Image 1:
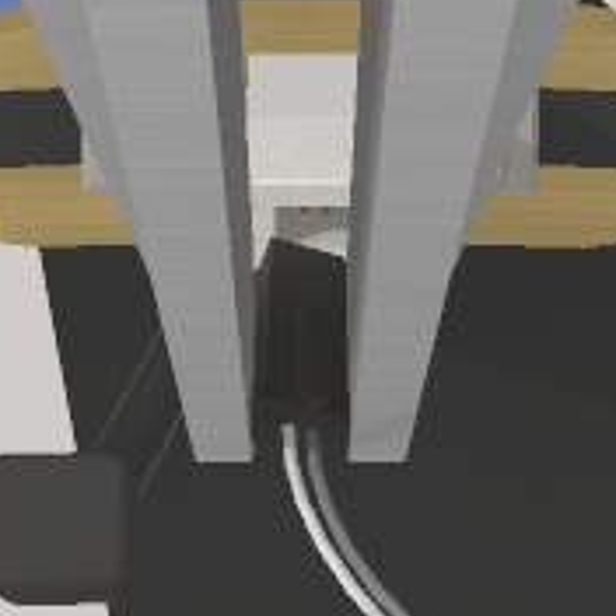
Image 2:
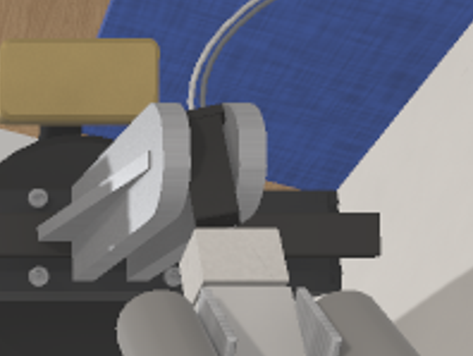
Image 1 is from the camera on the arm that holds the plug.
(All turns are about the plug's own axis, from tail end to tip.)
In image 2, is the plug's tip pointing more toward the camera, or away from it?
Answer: toward
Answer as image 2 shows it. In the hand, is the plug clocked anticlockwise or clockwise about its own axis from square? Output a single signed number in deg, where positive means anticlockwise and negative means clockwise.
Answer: 19
